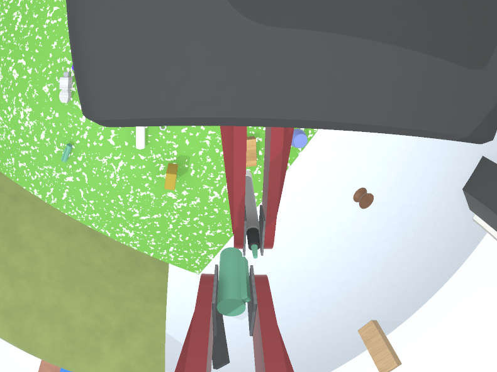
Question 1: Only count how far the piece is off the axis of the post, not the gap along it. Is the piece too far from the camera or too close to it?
Too close to the camera, by 3.0 mm.

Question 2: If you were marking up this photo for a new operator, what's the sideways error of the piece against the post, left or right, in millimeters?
Left, 11.2 mm

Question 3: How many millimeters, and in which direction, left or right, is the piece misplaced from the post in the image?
11.2 mm, left

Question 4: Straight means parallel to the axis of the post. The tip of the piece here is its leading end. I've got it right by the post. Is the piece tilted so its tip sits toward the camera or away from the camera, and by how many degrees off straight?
Tip away from the camera, 8.9°

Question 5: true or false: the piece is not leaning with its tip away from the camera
false

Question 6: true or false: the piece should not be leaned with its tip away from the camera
true
